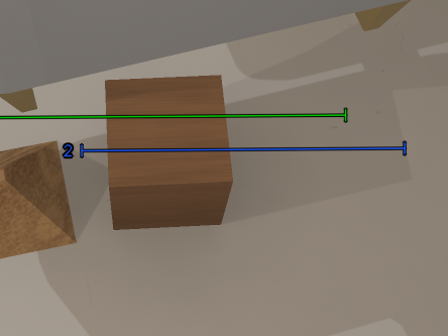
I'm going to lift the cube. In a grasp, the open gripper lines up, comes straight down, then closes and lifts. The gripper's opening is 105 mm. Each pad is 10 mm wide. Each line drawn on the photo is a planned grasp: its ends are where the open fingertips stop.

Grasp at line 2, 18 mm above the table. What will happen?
It's held firmly, and lifts cleanly.
